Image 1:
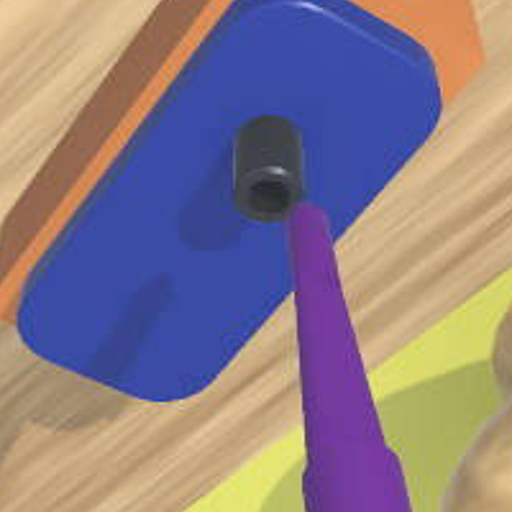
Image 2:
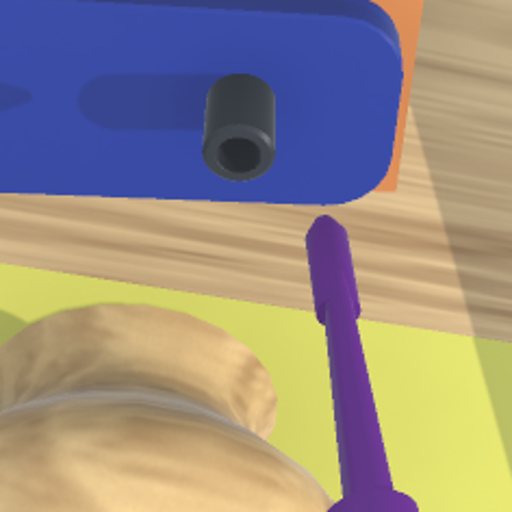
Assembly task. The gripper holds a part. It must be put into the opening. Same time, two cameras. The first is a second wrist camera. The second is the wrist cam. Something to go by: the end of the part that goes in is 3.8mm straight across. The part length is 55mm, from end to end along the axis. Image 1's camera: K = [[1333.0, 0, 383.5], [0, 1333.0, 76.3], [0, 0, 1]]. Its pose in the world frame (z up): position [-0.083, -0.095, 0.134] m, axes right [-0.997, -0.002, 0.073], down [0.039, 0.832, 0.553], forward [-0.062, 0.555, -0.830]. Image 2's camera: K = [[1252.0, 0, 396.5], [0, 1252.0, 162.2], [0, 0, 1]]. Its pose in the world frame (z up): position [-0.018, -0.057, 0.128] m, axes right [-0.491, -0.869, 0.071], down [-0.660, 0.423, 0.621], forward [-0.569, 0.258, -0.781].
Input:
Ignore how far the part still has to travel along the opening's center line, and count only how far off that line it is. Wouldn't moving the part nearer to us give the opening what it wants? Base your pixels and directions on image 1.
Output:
No
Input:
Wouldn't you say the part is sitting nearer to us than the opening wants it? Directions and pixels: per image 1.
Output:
Yes
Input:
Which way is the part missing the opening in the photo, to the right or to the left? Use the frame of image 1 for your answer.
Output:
It's missing it to the right.
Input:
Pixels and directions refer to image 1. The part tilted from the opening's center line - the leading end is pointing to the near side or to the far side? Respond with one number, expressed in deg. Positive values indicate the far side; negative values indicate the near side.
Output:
3
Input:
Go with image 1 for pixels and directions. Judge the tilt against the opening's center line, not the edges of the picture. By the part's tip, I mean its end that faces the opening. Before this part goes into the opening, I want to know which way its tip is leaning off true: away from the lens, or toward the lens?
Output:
Away from the lens
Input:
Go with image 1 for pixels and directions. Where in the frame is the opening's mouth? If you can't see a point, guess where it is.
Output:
(268, 197)
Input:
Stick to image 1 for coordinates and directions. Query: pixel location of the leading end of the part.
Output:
(304, 210)
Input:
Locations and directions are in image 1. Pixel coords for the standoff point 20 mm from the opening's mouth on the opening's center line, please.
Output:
(268, 344)
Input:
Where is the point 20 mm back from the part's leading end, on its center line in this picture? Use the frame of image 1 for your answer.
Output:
(332, 367)
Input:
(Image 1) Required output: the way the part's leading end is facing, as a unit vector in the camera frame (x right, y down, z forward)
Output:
[-0.16, -0.51, 0.85]
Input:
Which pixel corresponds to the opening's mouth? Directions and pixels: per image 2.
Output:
(238, 155)
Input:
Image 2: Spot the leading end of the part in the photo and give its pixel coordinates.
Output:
(324, 222)
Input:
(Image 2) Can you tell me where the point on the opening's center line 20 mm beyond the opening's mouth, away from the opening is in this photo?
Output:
(232, 301)
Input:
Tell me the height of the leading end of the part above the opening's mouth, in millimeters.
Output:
11.0
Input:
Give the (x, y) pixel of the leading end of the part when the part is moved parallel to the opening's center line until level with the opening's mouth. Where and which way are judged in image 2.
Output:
(321, 147)
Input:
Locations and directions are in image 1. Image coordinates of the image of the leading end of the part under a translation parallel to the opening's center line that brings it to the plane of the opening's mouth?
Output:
(301, 136)
